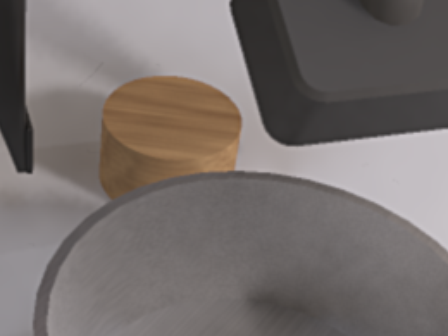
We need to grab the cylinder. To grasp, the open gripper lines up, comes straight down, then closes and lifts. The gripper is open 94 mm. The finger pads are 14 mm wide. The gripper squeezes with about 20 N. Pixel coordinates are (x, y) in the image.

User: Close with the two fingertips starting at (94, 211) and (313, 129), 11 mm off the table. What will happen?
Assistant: It's held firmly, and lifts cleanly.
